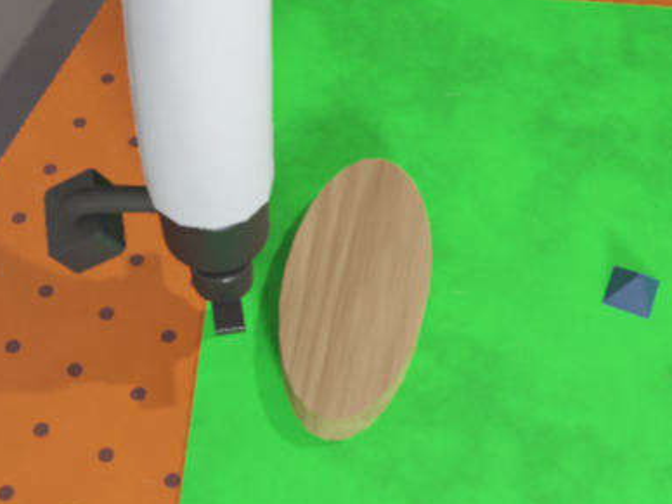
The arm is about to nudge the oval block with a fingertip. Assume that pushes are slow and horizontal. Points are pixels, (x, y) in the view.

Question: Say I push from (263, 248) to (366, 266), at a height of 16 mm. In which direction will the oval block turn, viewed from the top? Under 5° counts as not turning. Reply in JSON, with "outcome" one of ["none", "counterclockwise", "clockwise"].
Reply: {"outcome": "clockwise"}
